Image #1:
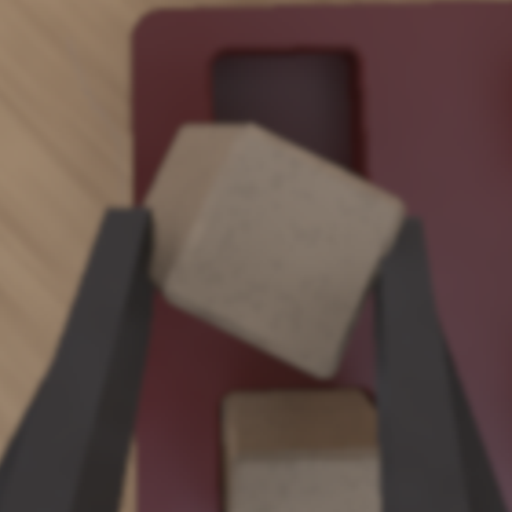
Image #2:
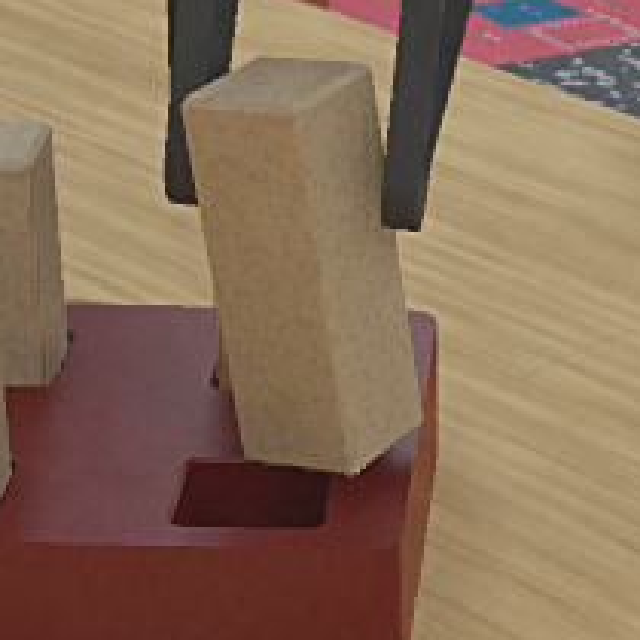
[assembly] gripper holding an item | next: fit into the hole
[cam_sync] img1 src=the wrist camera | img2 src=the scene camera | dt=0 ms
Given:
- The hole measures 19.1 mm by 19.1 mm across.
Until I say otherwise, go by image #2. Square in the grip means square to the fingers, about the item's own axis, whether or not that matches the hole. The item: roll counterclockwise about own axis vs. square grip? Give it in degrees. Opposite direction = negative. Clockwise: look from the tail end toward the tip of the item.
-25
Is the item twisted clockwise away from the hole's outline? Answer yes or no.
Yes
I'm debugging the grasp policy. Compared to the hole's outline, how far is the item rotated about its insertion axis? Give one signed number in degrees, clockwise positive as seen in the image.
28°
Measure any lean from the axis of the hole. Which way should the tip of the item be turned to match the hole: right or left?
Left
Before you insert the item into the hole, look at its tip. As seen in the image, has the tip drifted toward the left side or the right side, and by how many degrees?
The right side, 7 degrees
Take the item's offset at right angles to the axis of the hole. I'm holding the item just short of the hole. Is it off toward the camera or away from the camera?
It's off away from the camera.
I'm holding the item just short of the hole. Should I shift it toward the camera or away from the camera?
I should shift it toward the camera.
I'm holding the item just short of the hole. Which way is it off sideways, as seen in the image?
Right.
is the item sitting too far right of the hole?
yes
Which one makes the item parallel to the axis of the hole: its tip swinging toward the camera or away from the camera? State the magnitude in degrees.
away, 1°
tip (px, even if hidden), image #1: [215, 219]
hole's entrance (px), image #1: [288, 125]
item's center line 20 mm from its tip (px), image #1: [240, 229]
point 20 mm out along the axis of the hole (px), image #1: [299, 125]
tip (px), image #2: [335, 443]
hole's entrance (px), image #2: [253, 491]
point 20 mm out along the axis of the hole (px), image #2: [246, 348]
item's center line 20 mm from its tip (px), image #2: [311, 302]
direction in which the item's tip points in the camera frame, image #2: [0.12, 0.87, 0.48]
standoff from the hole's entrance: 0.18 cm
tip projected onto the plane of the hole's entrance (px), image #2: [335, 455]
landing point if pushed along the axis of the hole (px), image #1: [215, 218]
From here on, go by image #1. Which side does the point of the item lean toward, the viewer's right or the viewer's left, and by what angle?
The viewer's left, 7°
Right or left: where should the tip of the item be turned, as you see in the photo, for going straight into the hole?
right
